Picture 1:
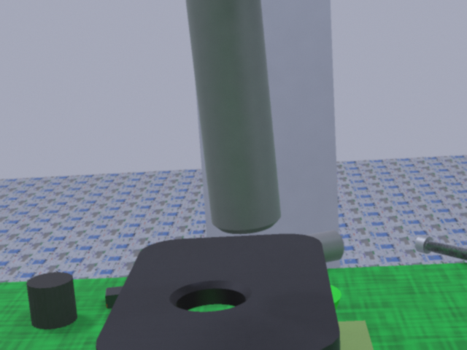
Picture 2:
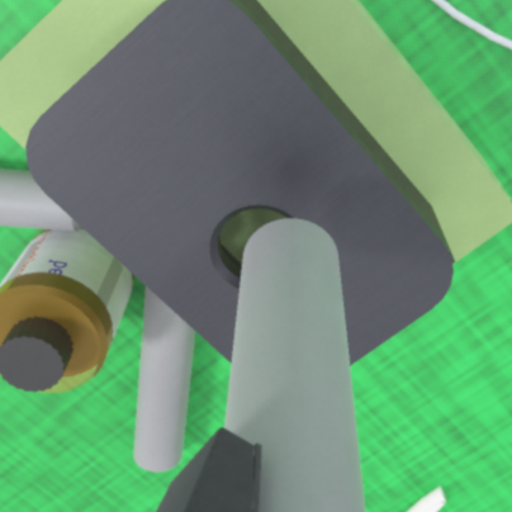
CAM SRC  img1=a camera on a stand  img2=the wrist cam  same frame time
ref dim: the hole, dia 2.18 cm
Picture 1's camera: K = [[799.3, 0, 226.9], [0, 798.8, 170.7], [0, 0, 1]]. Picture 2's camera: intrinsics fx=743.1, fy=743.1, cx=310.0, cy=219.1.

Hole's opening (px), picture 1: (210, 295)
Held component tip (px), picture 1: (246, 224)
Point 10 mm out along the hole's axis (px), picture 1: (208, 264)
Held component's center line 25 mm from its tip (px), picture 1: (238, 145)
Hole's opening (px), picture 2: (259, 250)
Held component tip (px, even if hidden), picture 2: (290, 255)
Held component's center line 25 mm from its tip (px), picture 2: (290, 321)
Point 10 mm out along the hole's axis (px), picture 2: (257, 268)
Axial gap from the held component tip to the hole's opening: 22 mm
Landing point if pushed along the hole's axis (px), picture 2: (290, 215)
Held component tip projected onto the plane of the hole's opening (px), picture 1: (251, 290)

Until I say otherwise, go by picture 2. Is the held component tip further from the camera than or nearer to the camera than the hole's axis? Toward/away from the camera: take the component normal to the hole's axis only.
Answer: Nearer

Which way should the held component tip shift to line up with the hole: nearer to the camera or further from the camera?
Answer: Further

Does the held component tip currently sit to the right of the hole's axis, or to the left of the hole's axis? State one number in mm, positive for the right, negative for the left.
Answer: +8

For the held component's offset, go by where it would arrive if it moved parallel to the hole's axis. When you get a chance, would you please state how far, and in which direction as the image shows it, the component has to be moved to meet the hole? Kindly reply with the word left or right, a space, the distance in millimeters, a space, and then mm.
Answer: left 8 mm

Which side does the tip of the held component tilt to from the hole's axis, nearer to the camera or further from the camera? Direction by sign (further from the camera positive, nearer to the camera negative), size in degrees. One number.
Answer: -3

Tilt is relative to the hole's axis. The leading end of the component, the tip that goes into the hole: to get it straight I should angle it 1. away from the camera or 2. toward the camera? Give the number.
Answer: 1
